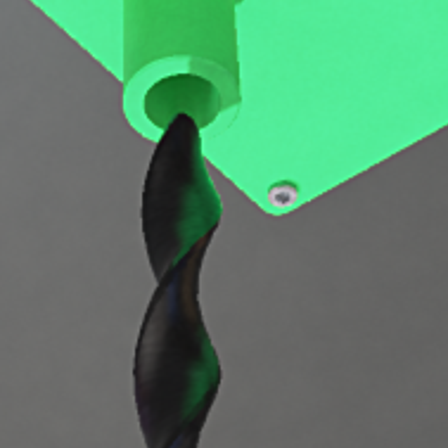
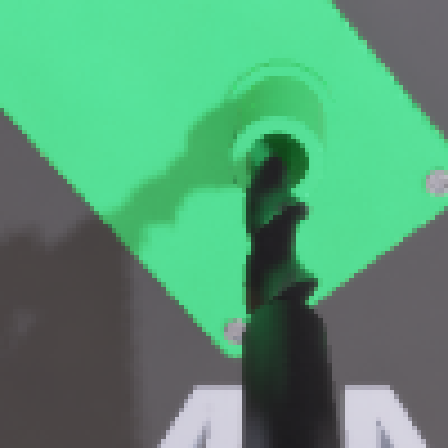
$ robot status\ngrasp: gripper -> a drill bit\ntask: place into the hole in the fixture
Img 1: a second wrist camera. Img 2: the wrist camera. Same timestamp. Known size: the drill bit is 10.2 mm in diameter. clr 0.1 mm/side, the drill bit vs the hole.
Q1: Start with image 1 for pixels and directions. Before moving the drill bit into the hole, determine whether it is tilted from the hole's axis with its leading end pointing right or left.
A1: right

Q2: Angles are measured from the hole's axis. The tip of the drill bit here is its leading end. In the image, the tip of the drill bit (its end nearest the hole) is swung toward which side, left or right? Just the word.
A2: right

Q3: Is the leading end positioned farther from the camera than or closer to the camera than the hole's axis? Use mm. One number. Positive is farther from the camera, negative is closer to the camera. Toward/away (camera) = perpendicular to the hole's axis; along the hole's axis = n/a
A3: -0.7

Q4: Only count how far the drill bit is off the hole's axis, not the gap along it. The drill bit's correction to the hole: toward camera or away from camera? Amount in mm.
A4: Away from camera, 0.7 mm.
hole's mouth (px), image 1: [182, 104]
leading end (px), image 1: [183, 141]
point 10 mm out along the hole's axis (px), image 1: [184, 157]
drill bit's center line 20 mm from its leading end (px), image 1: [180, 257]
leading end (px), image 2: [276, 183]
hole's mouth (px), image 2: [277, 162]
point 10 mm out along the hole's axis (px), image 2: [275, 184]
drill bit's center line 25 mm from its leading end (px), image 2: [279, 245]
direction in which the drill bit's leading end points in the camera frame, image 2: [-0.03, -0.27, 0.96]
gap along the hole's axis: 7.7 mm
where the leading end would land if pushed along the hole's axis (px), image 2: [277, 166]
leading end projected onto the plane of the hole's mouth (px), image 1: [182, 100]

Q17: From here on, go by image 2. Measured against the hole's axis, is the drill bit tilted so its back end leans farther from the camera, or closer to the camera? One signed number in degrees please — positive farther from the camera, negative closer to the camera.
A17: -1
